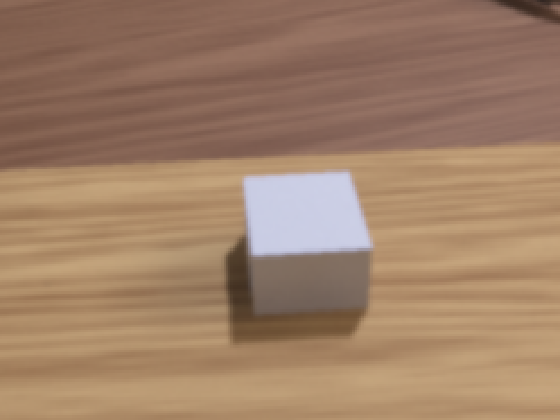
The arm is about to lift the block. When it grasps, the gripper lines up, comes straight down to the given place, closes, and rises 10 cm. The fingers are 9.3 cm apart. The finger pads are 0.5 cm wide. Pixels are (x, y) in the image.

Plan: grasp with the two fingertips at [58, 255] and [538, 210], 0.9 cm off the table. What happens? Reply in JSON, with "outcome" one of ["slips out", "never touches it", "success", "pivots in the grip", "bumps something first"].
{"outcome": "success"}
